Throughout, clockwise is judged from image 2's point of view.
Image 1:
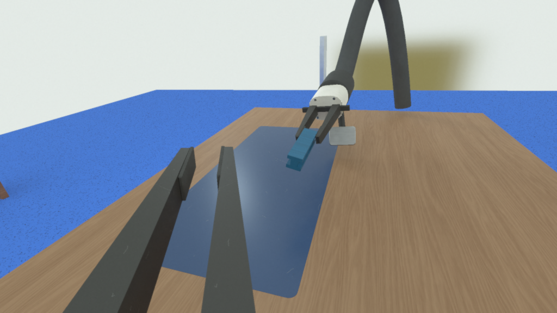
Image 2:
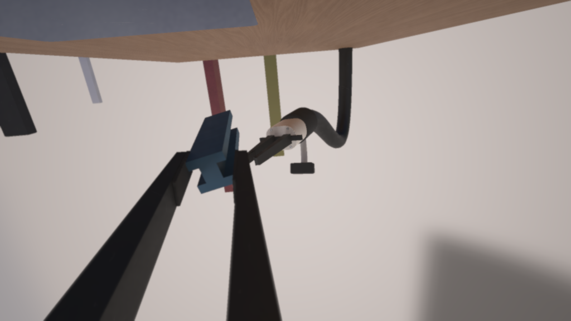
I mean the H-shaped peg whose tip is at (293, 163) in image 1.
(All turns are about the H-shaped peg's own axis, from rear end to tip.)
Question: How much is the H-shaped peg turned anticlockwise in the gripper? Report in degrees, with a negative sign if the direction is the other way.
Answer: +18
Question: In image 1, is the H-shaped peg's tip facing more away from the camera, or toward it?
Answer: Toward
